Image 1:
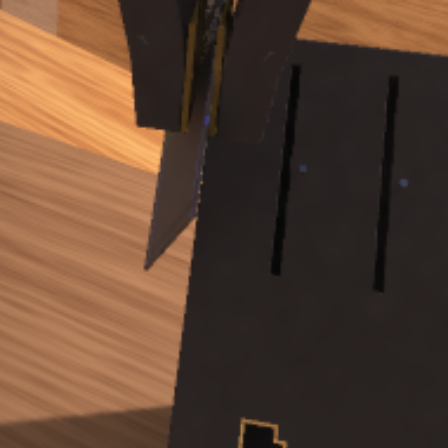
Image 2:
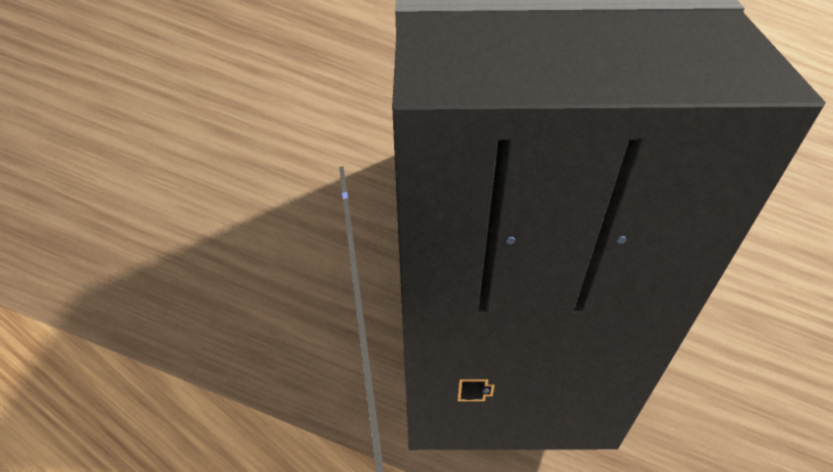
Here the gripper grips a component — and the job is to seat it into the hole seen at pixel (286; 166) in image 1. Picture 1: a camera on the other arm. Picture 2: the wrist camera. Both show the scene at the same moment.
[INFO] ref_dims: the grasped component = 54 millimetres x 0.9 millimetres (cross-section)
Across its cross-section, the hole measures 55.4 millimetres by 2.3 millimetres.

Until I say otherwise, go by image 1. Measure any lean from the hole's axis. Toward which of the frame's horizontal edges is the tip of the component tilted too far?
Toward the bottom edge

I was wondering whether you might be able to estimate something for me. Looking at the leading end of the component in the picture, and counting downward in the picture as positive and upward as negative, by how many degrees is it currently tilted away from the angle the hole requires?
+2°

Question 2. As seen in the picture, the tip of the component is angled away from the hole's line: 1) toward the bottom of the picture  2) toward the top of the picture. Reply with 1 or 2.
1

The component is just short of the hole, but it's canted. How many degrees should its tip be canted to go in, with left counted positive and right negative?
-10°

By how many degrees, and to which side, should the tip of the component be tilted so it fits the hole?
10° to the right

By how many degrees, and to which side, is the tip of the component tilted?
10° to the left

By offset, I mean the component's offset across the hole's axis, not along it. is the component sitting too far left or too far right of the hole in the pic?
too far left
